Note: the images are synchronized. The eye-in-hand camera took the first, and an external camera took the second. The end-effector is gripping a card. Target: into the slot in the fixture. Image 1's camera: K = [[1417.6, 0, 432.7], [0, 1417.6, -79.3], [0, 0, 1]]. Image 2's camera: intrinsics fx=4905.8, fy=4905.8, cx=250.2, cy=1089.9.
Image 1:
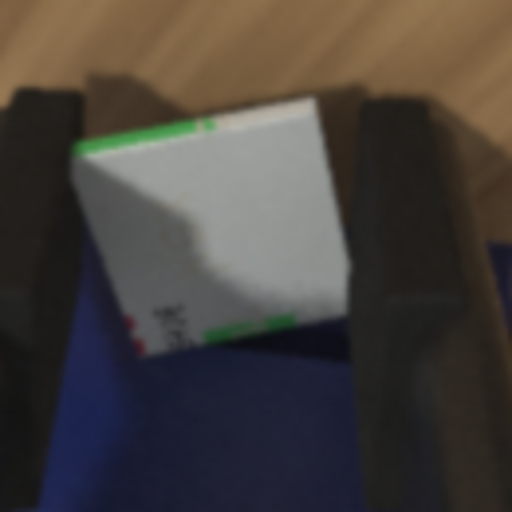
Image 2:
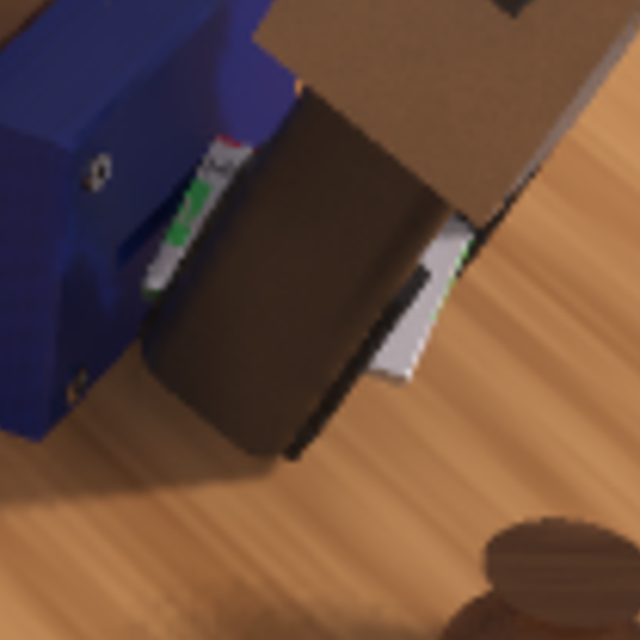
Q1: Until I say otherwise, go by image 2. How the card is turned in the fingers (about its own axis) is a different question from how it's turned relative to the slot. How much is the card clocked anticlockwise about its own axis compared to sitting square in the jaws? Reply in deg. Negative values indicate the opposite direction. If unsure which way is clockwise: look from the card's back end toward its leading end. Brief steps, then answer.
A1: Across its leading end, its midline runs from (140, 290) to (214, 140)
Square in the fingers, that would run from (141, 284) to (213, 146)
So it's rolled about 5° anticlockwise
=> 5
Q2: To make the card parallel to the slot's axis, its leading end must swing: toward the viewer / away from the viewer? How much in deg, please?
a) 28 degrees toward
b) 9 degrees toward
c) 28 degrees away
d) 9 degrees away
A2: d
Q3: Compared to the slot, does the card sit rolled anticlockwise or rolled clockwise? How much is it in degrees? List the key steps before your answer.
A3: Across its leading end, its midline runs from (140, 290) to (214, 140)
Matched to the slot, that would run from (144, 267) to (210, 162)
So it's rolled about 17° anticlockwise
=> Anticlockwise, 17 degrees
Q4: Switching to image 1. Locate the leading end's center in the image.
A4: (249, 327)
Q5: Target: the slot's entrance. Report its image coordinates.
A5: (250, 335)
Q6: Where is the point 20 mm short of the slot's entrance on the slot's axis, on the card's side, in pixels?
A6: (237, 234)
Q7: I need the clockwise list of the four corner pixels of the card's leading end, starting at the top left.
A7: (140, 341), (356, 297), (358, 312), (140, 357)
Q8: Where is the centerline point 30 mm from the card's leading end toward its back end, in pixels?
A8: (195, 142)
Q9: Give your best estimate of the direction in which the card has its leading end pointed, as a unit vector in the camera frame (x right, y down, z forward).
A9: [0.09, 0.77, 0.63]
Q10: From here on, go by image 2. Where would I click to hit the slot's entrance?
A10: (166, 209)
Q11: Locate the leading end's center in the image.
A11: (178, 214)
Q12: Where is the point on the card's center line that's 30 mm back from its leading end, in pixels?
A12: (424, 300)
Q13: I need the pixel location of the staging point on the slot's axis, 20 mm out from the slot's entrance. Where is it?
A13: (324, 265)
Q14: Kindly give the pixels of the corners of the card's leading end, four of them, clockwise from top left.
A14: (215, 134), (213, 145), (140, 296), (141, 284)
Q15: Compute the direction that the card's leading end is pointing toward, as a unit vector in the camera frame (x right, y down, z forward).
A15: [-0.94, -0.34, 0.09]
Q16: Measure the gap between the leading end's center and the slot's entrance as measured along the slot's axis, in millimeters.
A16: 1.5 mm
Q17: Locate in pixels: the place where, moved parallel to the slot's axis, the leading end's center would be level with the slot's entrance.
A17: (166, 210)
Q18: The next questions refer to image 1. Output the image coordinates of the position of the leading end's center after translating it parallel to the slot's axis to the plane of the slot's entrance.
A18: (250, 333)
